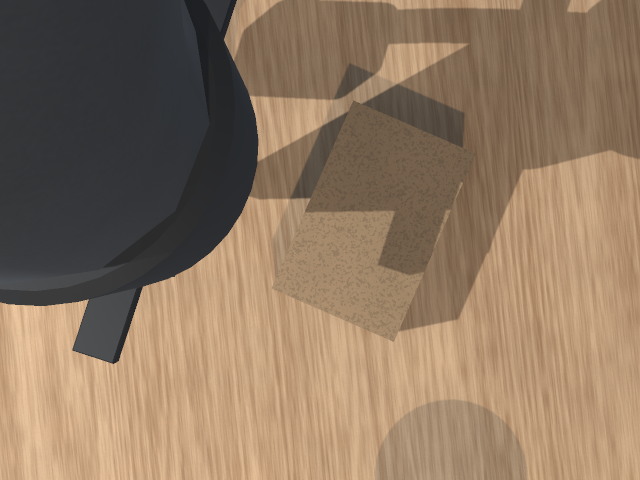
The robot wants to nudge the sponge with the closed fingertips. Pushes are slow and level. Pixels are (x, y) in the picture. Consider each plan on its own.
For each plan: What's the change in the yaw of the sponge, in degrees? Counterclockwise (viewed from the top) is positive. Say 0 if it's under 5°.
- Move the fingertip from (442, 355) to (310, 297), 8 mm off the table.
-38
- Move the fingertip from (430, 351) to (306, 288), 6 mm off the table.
-41
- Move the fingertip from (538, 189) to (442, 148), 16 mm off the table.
14
